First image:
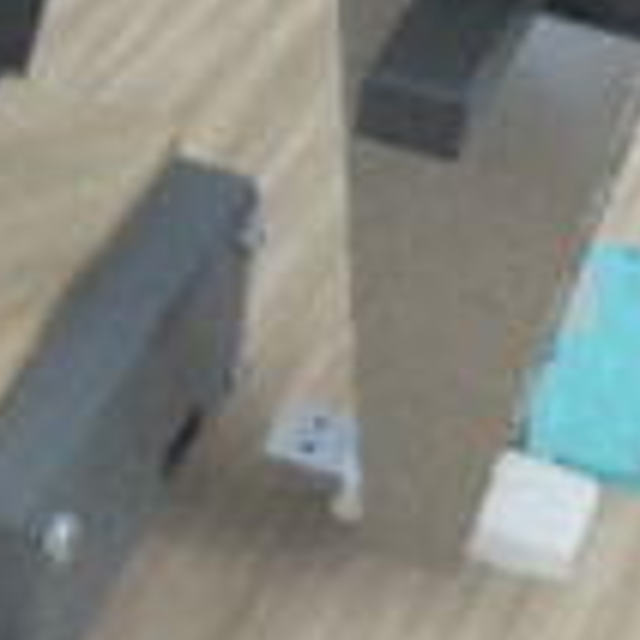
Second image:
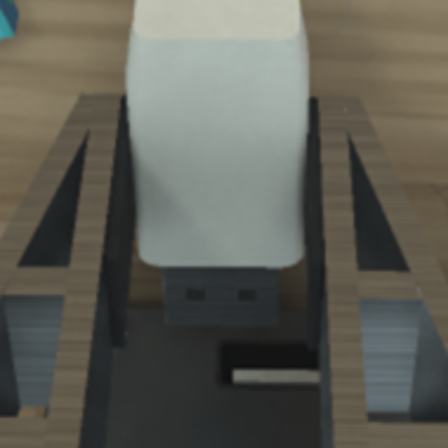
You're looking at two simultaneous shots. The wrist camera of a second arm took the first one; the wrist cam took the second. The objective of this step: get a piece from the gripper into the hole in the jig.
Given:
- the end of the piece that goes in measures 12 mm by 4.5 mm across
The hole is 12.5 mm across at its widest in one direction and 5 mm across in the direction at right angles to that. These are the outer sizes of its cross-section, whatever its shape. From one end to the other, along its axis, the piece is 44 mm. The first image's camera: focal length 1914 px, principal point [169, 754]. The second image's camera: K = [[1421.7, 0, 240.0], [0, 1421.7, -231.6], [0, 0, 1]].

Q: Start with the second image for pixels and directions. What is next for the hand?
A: Shift the piece 6 mm right. Then push it straight in.
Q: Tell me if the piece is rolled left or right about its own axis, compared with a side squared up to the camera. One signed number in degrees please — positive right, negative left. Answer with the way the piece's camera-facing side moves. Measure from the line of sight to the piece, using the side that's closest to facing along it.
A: -2
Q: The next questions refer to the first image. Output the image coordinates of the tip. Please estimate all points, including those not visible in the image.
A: [273, 435]
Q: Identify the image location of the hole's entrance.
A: [182, 440]
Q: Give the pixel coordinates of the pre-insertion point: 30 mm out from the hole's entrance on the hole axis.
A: [389, 506]
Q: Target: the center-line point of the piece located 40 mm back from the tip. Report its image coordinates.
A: [552, 523]
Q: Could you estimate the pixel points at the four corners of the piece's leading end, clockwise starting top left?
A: [289, 397], [285, 421], [256, 474], [259, 449]
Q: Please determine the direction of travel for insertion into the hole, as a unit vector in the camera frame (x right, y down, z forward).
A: [-0.93, -0.33, 0.19]
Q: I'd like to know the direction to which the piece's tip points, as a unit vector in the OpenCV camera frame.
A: [-0.93, -0.33, 0.19]
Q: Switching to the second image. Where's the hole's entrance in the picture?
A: [276, 364]
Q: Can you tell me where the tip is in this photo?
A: [222, 308]
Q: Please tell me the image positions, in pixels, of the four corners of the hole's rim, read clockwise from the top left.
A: [221, 343], [331, 344], [333, 385], [219, 384]
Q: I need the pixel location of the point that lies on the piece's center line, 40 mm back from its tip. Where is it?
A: [217, 45]
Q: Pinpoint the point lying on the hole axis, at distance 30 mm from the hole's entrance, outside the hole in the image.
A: [280, 191]
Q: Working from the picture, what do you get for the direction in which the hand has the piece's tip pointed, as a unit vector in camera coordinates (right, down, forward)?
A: [0.00, 0.82, 0.58]
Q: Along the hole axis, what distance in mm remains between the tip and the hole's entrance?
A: 11 mm
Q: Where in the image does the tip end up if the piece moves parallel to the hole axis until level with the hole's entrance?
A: [223, 367]
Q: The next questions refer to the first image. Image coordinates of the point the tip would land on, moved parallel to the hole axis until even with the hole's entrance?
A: [198, 411]
